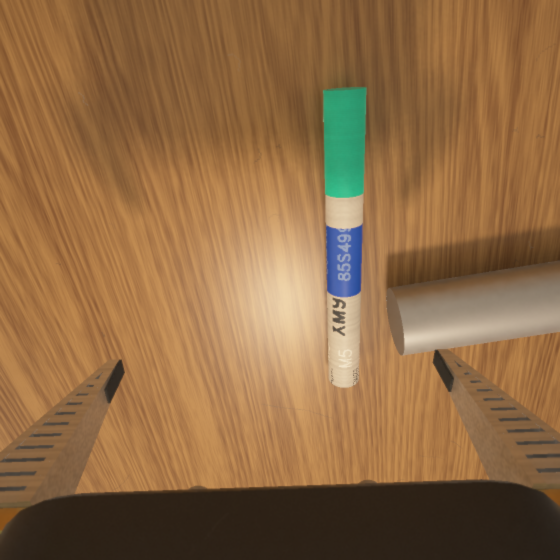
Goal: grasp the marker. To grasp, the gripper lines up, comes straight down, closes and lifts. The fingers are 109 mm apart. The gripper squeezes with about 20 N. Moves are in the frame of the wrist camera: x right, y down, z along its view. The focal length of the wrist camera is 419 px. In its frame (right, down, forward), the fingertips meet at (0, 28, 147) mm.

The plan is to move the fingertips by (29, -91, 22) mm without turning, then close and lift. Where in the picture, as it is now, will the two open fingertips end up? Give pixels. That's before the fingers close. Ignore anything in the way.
(215, 128) and (485, 121)

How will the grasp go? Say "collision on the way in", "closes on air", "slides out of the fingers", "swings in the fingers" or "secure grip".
secure grip
